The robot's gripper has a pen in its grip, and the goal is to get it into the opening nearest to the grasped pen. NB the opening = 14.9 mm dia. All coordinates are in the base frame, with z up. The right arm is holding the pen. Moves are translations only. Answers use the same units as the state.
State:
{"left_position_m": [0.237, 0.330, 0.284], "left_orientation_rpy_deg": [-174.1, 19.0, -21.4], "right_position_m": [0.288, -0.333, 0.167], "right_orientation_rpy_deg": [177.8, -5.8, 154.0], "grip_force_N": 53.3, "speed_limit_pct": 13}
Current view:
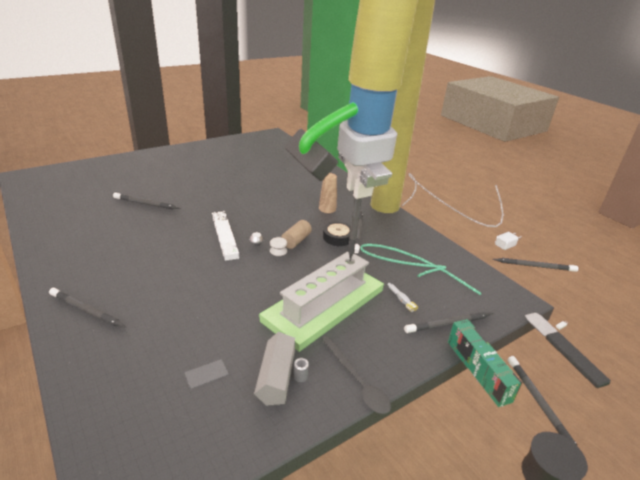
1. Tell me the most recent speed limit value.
13%
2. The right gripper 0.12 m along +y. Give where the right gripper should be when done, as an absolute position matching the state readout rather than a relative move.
[0.288, -0.213, 0.167]
